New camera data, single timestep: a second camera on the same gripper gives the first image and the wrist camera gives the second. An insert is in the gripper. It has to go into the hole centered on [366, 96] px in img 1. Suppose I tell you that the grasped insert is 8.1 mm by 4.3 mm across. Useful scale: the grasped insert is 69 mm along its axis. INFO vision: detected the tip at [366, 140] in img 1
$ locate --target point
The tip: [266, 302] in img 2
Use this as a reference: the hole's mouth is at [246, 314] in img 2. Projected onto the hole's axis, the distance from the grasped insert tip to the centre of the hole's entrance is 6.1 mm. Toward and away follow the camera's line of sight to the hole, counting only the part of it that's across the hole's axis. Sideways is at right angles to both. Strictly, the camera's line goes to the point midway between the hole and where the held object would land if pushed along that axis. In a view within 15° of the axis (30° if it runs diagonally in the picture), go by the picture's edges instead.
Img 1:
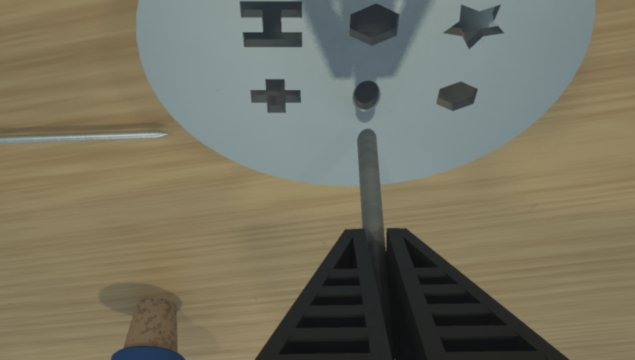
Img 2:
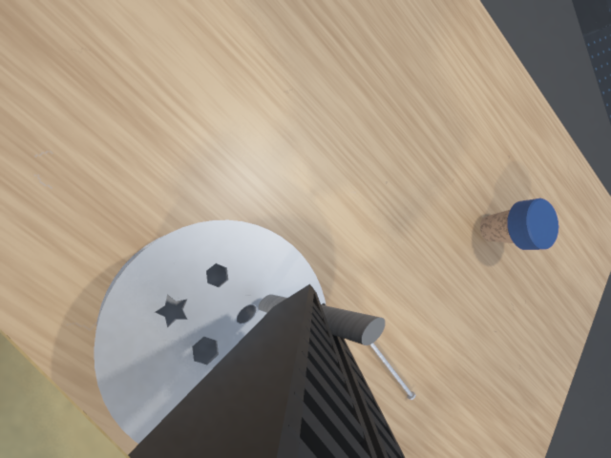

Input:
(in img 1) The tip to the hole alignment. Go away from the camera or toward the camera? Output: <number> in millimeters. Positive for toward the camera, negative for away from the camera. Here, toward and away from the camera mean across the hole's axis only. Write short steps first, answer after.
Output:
Img 1: tip at [366, 140], hole at [366, 96]
Img 2: tip at [266, 302], hole at [246, 314]
Let g be the gap along the axis, d the offset away from img 1's camera, and s the offset to the right in img 1
s ≈ -0.6 mm
In img 1 it looks 9.6 mm out along the axis: 0.74 g + 0.67 d = 9.6
In img 2 it looks -6.7 mm across the axis (down is positive): -0.92 d - 0.4 s = -6.7
Solving: g = 6.1 mm, d = 7.5 mm
So: 7.5
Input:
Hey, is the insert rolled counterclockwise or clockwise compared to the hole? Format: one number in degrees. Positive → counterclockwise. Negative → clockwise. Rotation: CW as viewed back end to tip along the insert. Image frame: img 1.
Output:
1
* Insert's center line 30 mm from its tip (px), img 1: [375, 259]
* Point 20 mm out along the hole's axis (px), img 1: [371, 171]
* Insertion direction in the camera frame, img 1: [-0.01, -0.82, 0.57]
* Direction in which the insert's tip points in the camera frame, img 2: [-0.45, 0.07, 0.89]
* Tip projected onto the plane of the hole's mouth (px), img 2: [260, 301]
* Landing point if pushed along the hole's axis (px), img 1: [365, 119]
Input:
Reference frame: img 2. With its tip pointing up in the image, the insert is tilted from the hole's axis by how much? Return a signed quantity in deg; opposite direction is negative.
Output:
0
